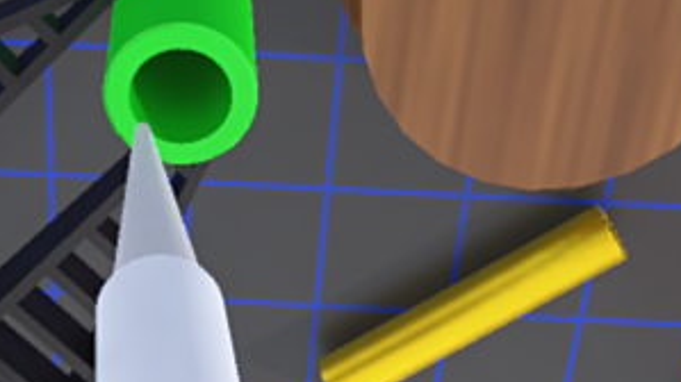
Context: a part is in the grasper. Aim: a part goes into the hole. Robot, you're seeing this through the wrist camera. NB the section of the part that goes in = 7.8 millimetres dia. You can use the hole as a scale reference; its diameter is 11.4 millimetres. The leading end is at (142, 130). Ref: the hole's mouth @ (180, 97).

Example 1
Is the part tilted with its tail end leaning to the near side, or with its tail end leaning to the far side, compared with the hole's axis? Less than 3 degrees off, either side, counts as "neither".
Near side
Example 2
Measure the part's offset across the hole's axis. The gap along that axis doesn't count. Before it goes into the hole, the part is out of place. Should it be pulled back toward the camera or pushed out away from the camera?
Pulled back
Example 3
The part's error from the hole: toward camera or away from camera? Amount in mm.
Away from camera, 1.0 mm.
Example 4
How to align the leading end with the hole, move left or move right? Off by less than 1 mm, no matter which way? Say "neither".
Right
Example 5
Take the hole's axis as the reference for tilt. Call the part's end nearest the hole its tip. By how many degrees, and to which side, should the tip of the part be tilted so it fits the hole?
3° to the right
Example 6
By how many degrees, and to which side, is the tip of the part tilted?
3° to the left
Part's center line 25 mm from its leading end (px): (149, 207)
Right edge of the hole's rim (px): (232, 99)
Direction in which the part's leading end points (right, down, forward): [-0.06, -0.43, 0.90]
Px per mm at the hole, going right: 9.1
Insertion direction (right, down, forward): [0.00, -0.58, 0.81]
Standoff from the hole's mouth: 0.64 cm
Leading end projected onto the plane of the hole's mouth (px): (144, 103)
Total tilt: 11 degrees
